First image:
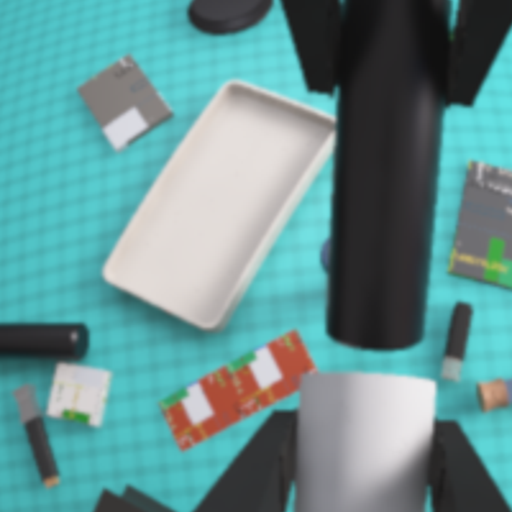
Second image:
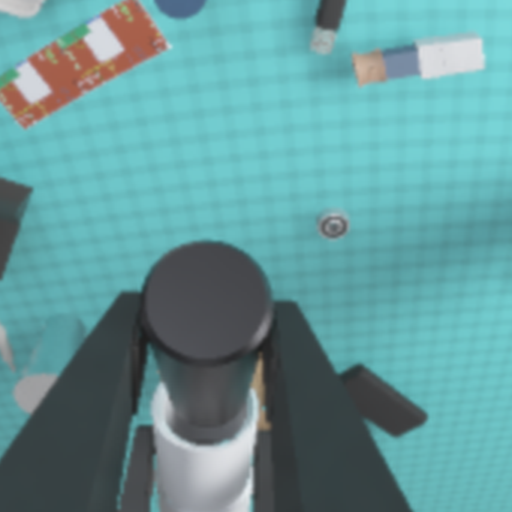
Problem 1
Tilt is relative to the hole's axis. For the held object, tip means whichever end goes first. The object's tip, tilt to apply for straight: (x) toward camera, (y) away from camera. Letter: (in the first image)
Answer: x
